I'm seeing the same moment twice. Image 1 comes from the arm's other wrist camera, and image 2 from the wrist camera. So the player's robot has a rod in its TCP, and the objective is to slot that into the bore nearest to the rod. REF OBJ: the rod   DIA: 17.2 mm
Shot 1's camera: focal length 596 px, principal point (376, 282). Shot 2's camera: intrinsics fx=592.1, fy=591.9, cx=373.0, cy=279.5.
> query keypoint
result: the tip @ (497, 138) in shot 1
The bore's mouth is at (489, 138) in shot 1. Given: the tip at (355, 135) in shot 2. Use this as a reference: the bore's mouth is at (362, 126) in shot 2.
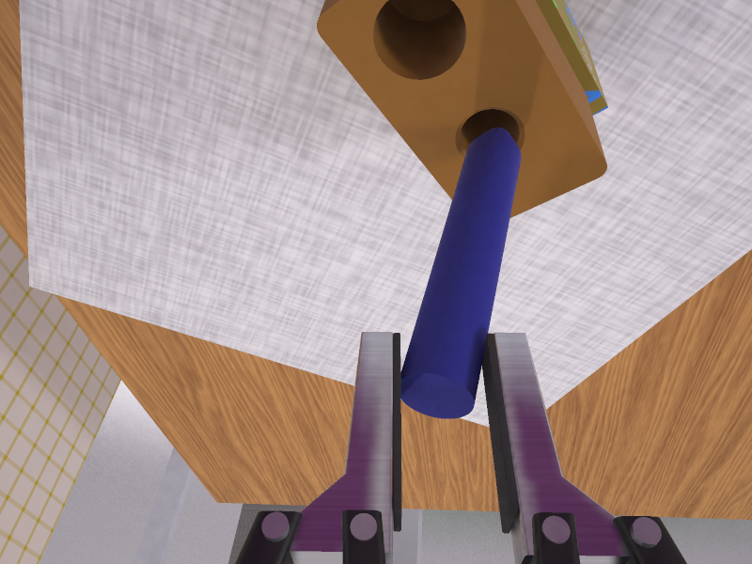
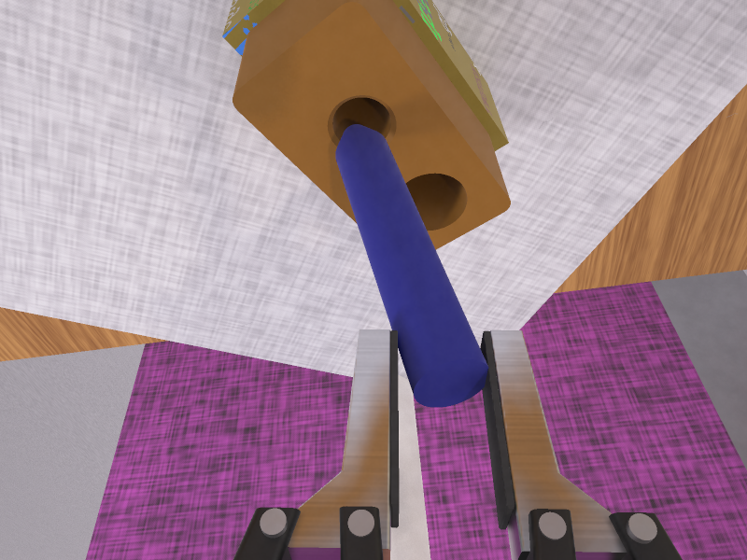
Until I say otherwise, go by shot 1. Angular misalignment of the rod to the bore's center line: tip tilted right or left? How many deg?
Right, 10°

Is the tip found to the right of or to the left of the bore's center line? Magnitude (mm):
Right, 2.6 mm

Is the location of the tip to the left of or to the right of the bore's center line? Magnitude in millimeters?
Right, 2.6 mm

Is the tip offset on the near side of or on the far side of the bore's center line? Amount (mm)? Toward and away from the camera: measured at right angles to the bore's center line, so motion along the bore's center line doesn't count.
Near side, 1.1 mm

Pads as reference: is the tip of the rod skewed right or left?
Right

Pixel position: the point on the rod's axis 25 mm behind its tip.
(486, 185)

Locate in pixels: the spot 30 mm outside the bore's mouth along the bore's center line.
(493, 194)

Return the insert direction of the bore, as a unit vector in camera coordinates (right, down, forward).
[0.09, -0.73, 0.68]

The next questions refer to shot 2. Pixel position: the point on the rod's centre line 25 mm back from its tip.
(372, 179)

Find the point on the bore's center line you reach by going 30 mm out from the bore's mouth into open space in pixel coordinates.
(365, 181)

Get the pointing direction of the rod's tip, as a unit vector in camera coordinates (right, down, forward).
[-0.23, -0.70, 0.68]

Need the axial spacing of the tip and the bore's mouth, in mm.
2.7 mm

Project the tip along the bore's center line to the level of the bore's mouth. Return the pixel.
(355, 131)

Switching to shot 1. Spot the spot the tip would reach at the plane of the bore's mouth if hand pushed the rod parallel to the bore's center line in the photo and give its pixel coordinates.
(497, 134)

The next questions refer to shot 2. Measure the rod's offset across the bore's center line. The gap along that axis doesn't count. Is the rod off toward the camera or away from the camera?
away from the camera

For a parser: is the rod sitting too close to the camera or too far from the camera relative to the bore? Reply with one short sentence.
It is too far from the camera.

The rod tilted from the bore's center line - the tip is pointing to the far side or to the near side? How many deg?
Far side, 1°
